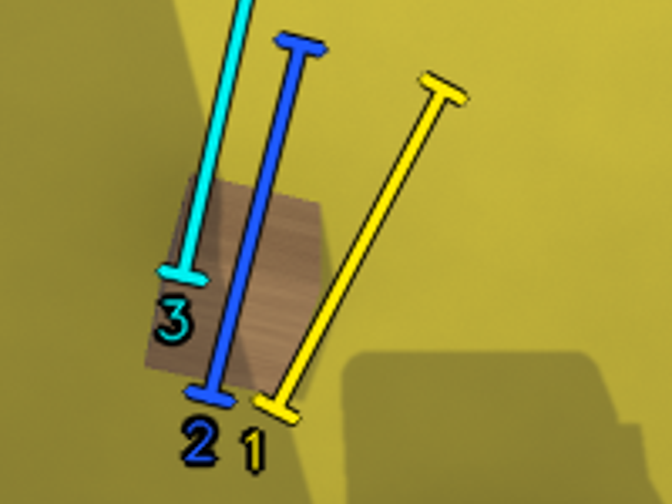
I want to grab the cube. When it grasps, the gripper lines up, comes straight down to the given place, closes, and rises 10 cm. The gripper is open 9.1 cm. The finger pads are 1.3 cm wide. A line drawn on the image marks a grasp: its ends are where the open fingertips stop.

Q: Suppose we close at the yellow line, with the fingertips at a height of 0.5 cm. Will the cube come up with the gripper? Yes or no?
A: No
